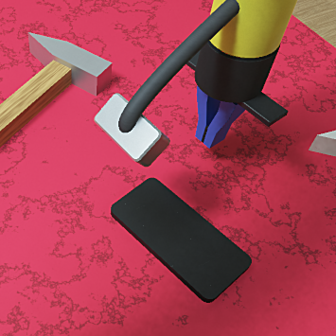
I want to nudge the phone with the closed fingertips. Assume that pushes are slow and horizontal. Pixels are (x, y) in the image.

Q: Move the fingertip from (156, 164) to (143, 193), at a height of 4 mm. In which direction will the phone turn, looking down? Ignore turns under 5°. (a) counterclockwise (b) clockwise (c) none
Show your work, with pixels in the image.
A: In the image, it goes mostly down.
The center of mass is at (178, 235).
The push's line passes left of the center of mass.
Pushing down, left of the center of mass, turns it counterclockwise.
Answer: a
